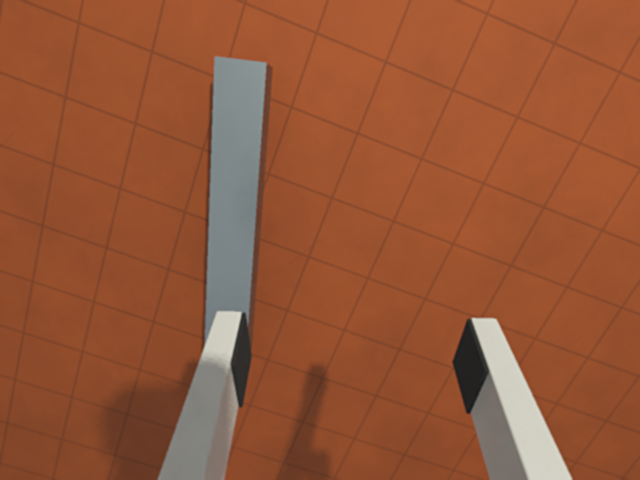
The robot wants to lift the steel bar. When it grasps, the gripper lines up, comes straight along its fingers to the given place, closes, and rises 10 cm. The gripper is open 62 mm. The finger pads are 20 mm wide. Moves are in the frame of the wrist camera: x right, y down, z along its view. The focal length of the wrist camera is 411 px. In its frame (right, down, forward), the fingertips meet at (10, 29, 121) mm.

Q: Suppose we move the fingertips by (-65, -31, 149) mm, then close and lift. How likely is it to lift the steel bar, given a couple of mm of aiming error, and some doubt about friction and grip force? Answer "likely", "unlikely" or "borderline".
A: borderline

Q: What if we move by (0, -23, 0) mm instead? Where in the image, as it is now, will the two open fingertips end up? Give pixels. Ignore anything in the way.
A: (249, 258) and (459, 264)

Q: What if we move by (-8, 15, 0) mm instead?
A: (222, 384) and (432, 390)
